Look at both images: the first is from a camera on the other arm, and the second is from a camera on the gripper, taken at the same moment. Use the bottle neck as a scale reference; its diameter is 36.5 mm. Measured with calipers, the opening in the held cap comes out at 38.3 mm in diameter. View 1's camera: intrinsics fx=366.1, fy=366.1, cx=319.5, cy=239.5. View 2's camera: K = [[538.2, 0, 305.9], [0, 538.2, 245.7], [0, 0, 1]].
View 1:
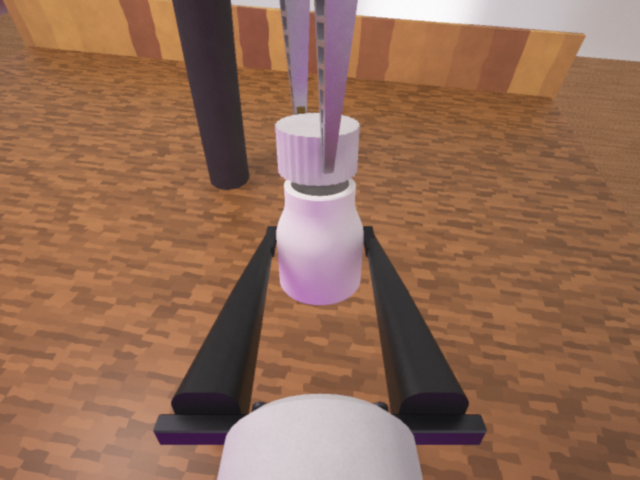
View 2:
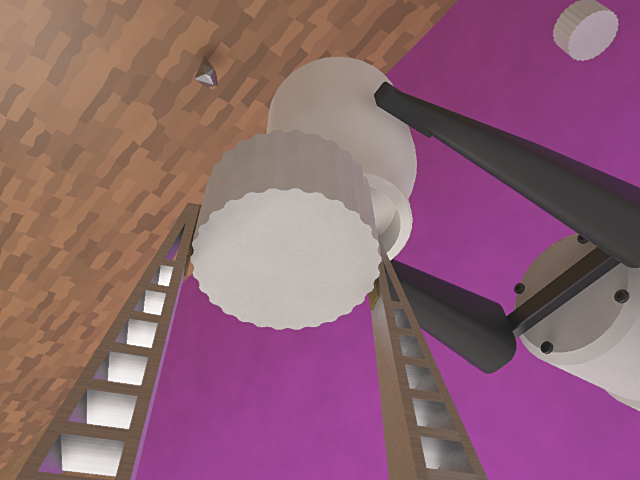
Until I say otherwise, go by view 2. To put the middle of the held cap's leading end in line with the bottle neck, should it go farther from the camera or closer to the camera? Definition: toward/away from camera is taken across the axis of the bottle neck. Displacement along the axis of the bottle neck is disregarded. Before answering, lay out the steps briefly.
View 2: leading end at (288, 203), bottle neck at (345, 229)
View 1: leading end at (317, 169), bottle neck at (319, 183)
Let g be the gap along the axis, d the offset away from view 2's camera, and s the offset to the right in view 2
s ≈ -15.2 mm
In view 2 it looks -8.2 mm out along the axis: 0.62 g + 0.78 d + 0.06 s = -8.2
In view 1 it looks 7.6 mm out along the axis: 0.91 g - 0.24 d - 0.34 s = 7.6
Solving: g = 0.2 mm, d = -9.5 mm
So: Farther
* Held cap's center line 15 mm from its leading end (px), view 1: (317, 142)
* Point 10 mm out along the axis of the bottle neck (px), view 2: (348, 253)
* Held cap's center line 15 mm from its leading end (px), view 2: (287, 240)
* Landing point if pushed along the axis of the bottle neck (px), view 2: (288, 203)
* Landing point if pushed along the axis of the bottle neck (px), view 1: (317, 169)
